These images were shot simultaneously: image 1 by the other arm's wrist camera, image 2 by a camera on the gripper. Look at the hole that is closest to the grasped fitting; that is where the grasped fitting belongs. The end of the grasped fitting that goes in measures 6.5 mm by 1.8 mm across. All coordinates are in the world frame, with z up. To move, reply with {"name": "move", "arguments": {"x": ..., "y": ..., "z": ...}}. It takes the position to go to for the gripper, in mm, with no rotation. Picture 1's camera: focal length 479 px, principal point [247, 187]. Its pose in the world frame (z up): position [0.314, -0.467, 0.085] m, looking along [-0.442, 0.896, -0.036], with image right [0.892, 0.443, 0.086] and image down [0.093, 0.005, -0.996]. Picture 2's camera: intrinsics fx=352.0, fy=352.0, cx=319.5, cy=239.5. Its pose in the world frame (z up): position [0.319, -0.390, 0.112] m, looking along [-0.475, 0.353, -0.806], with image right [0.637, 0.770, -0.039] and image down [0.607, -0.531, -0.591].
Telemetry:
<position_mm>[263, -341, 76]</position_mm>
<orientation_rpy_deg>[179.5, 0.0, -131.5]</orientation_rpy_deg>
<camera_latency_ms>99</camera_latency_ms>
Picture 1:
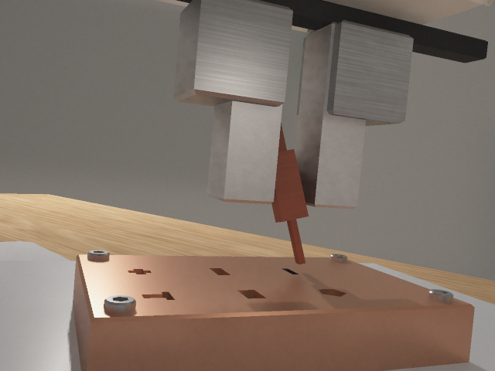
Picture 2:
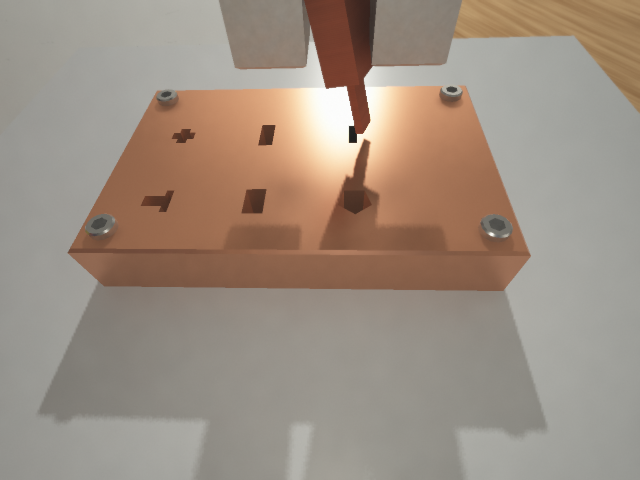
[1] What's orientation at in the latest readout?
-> [179.5, 0.0, -131.5]
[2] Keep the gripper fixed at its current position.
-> {"name": "move", "arguments": {"x": 263, "y": -341, "z": 76}}
